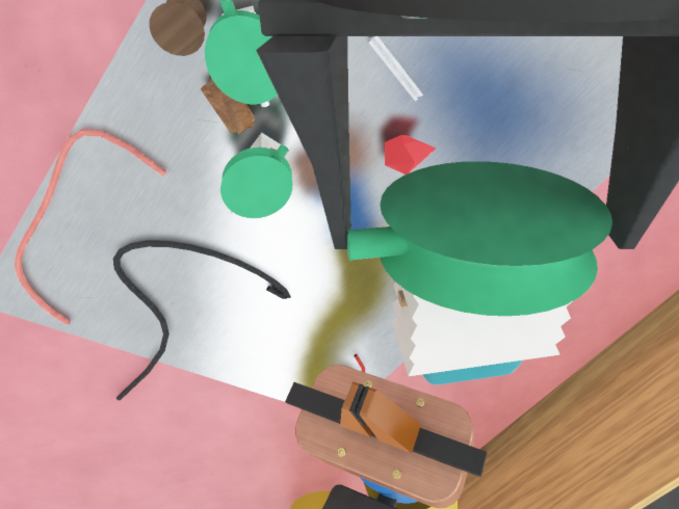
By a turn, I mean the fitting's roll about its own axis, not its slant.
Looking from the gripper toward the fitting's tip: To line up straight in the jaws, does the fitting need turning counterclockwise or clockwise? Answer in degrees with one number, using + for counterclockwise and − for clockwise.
-11.5

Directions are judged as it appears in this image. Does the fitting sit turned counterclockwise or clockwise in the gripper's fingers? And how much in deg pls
counterclockwise, 11.5°

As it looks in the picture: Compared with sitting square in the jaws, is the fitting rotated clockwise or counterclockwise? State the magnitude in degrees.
counterclockwise, 11.5°

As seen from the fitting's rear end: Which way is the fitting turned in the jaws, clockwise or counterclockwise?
counterclockwise
